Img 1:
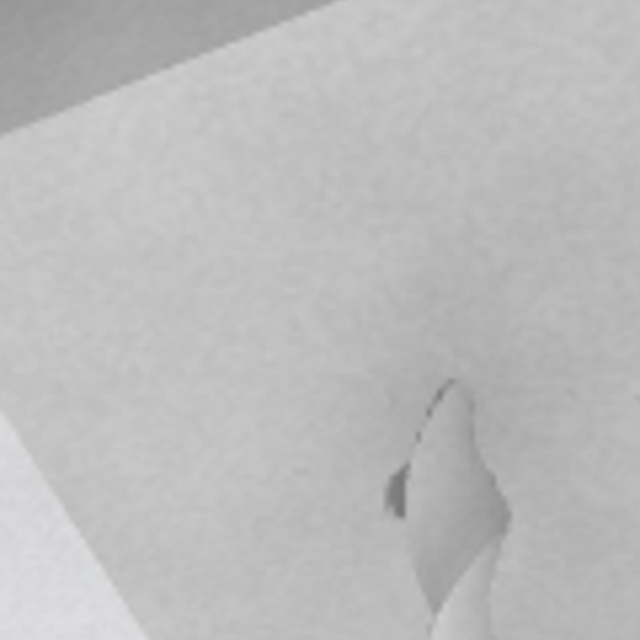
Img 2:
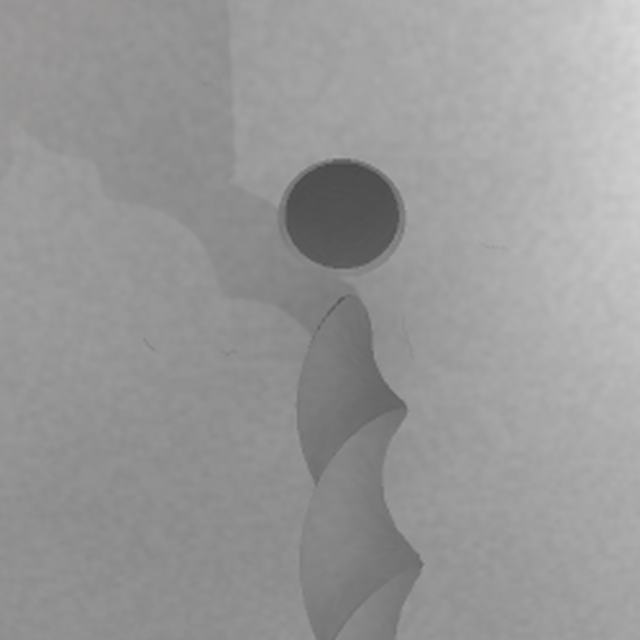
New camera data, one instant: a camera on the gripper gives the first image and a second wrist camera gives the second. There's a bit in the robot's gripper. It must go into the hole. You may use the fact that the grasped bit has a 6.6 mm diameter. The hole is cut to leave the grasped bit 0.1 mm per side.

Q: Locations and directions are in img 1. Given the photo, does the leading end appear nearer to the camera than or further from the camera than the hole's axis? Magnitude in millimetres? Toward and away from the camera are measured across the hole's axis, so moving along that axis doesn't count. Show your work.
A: Img 1: leading end at [449, 418], hole at [440, 495]
Img 2: leading end at [348, 343], hole at [341, 219]
Let g be the gap along the axis, d the offset away from img 1's camera, and s the offset to the right in img 1
s ≈ 1.2 mm
In img 1 it looks -4.8 mm out along the axis: 0.68 g + 0.73 d = -4.8
In img 2 it looks 7.5 mm out along the axis: 0.42 g - 0.89 d + 0.2 s = 7.5
Solving: g = 1.1 mm, d = -7.6 mm
So: 7.6 mm nearer
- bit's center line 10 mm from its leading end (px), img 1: [458, 525]
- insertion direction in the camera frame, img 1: [0.01, -0.78, 0.63]
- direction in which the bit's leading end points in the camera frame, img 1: [0.04, -0.78, 0.62]
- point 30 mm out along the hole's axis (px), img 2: [339, 478]
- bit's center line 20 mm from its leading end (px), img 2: [358, 514]
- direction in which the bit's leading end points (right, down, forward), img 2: [-0.04, -0.62, 0.79]
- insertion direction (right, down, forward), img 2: [-0.01, -0.62, 0.79]
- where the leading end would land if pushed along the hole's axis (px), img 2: [348, 334]
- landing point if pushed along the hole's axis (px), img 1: [448, 407]
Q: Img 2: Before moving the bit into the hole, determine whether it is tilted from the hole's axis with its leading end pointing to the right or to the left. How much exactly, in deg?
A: 2° left
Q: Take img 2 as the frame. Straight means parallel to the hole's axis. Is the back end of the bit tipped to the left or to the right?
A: right
